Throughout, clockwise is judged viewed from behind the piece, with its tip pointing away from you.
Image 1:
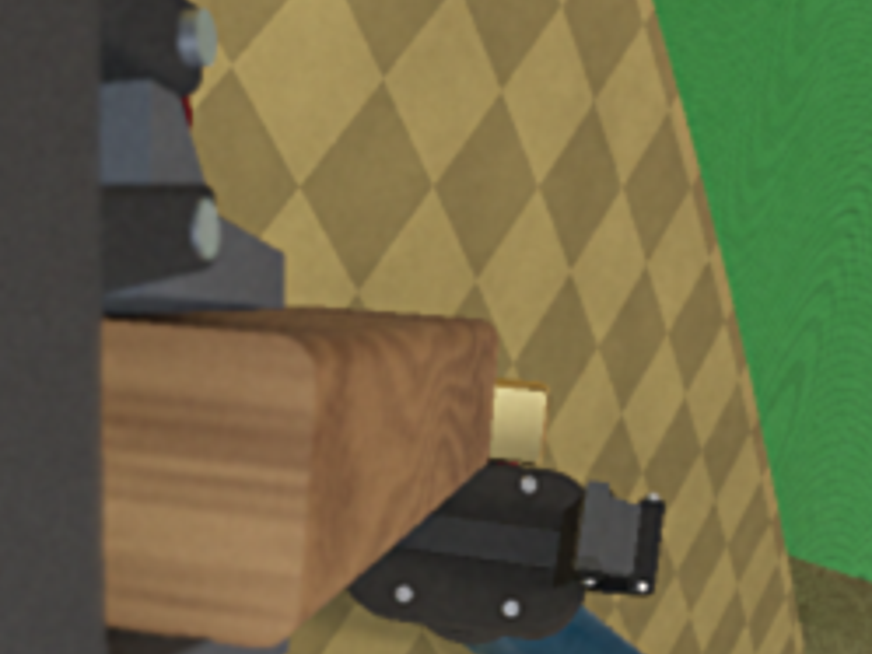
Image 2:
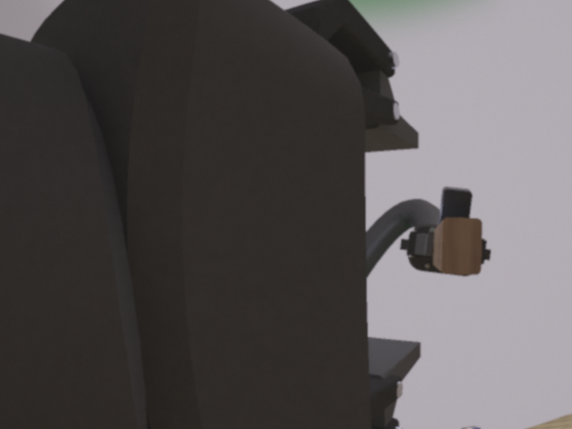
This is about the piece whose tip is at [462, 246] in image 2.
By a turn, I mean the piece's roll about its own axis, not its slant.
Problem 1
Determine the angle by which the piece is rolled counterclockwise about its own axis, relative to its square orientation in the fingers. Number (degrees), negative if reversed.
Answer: -6
